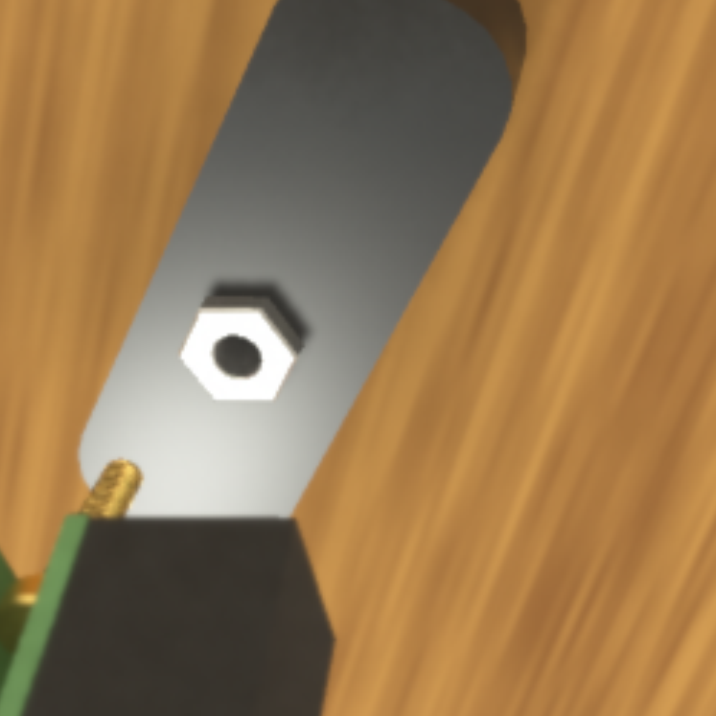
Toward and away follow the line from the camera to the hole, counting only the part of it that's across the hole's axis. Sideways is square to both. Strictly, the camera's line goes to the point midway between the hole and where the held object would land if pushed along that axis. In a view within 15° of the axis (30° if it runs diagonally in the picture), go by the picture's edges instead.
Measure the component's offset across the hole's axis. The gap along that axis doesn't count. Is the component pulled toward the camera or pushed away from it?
pulled
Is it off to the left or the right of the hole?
left
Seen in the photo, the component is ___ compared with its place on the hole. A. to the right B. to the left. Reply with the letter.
B
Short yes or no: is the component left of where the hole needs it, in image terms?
Yes
